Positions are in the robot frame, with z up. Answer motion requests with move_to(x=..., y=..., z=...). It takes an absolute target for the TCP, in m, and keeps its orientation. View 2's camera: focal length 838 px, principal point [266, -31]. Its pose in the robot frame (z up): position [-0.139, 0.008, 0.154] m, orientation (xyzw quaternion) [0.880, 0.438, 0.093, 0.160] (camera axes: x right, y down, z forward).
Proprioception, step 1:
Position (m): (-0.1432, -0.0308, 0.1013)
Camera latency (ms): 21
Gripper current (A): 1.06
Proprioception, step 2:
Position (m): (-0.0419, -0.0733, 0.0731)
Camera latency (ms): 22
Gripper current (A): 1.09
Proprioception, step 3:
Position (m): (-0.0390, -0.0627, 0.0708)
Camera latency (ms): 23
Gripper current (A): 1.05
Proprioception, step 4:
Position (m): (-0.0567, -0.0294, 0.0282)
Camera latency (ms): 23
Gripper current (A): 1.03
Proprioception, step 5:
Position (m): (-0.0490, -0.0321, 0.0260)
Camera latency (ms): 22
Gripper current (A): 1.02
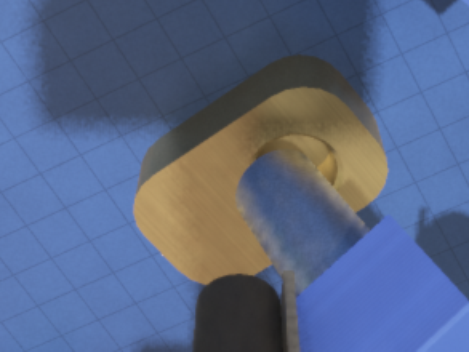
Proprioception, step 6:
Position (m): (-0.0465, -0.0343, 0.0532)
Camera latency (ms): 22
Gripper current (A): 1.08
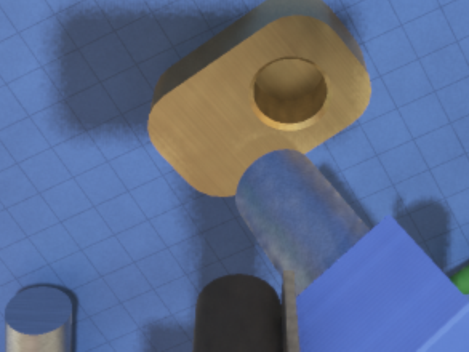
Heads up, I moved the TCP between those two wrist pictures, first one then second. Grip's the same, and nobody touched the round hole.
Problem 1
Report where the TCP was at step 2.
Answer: (-0.0419, -0.0733, 0.0731)

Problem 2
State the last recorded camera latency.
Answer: 22 ms

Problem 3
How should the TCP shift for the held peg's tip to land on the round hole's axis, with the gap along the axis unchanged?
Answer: move_to(x=-0.0447, y=-0.0300, z=0.0532)
